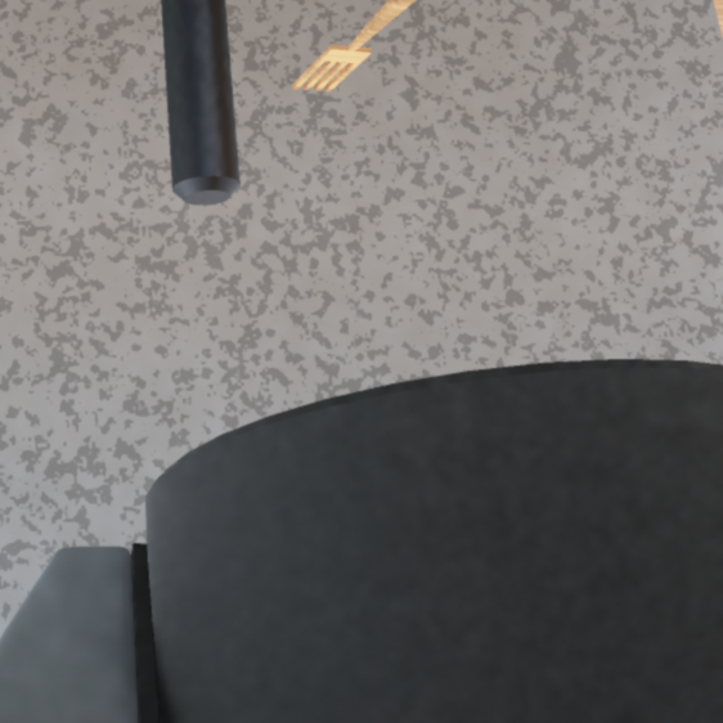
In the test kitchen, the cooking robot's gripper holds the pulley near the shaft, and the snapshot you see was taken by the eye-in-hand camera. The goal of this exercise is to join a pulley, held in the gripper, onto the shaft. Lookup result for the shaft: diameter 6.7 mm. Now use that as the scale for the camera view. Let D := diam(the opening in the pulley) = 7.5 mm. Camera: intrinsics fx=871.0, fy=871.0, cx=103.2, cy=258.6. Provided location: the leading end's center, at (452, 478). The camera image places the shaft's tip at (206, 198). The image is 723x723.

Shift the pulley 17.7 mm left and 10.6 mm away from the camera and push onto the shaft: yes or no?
No. Swing the pulley's rear end 3.6 degrees left and 14.5 degrees away from the camera, pivoting on its leading end. Then make that move, and push it straight on.

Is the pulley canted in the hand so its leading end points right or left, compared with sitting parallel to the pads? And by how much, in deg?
Left, 2.4 degrees

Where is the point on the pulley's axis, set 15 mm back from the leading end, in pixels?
(506, 706)

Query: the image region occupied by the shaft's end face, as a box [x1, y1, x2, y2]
[183, 190, 230, 205]

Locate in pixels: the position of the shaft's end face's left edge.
(183, 200)

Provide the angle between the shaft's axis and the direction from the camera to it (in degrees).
71.5 degrees

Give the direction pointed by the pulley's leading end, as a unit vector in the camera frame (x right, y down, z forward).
[-0.04, -0.87, 0.50]

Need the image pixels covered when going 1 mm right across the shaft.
10.3

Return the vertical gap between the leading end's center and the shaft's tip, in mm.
27.3 mm

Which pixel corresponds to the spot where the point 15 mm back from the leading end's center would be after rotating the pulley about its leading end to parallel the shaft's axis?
(482, 701)

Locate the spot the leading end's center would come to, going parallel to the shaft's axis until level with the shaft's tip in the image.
(405, 133)
